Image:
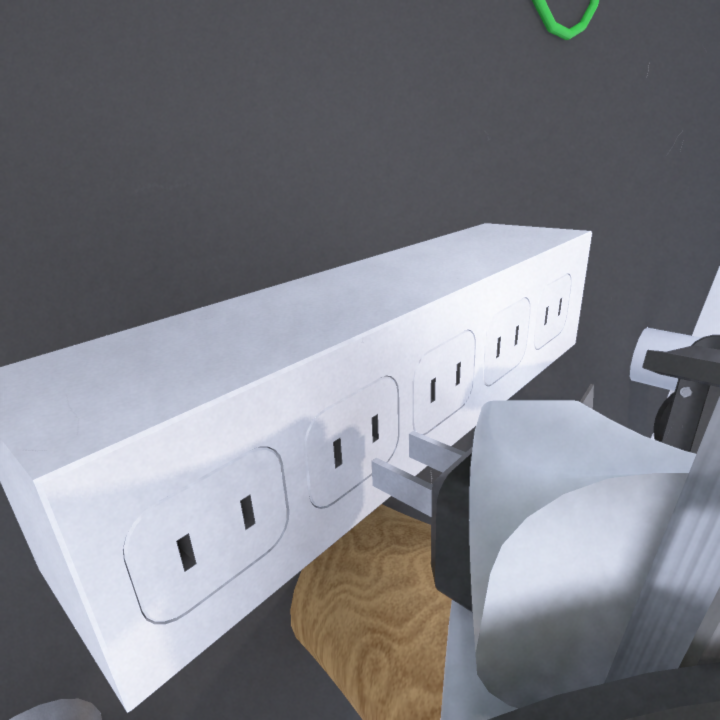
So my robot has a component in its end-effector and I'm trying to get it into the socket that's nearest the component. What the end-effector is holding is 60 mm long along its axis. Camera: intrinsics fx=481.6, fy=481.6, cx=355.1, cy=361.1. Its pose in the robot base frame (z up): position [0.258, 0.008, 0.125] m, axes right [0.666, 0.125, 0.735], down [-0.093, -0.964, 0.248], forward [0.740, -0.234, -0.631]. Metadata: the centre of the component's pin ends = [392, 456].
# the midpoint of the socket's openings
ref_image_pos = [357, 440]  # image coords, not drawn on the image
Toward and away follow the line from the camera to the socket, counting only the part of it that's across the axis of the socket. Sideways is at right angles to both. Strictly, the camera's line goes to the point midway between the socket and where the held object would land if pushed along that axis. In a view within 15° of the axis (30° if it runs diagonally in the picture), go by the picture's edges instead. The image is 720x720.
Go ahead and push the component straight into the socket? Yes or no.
Yes. It's lined up and straight, so slide it straight in.
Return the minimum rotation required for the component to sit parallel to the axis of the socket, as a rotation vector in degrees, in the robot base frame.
[0, 0, 0]
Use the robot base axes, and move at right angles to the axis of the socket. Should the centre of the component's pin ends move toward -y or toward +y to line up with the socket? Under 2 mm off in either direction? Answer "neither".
neither
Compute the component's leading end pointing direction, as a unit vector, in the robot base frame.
[0.00, -0.01, -1.00]
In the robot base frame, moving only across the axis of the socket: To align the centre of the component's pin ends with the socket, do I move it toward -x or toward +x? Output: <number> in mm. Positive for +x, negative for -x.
0.0
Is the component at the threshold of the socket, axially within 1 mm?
no
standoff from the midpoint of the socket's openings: 10.2 mm
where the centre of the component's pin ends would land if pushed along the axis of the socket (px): [357, 440]
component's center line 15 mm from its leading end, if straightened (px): [452, 485]
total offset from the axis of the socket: 0.0 mm
